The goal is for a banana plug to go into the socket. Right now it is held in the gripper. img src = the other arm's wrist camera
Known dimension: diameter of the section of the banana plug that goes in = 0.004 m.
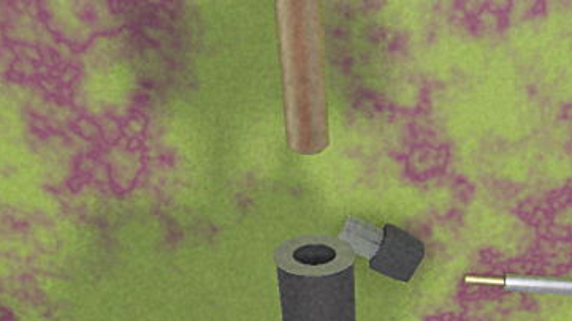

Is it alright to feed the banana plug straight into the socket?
Yes. It's lined up and straight, so guide it straight in.
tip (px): (308, 149)
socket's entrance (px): (314, 254)
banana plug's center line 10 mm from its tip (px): (300, 36)
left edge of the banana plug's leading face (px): (293, 149)
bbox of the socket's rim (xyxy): [292, 243, 336, 265]
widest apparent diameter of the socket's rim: 44 px
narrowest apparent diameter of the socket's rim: 22 px
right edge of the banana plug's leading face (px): (323, 149)
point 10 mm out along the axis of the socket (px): (307, 163)
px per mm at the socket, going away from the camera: 4.8
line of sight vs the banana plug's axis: 68°
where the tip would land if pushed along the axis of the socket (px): (316, 255)
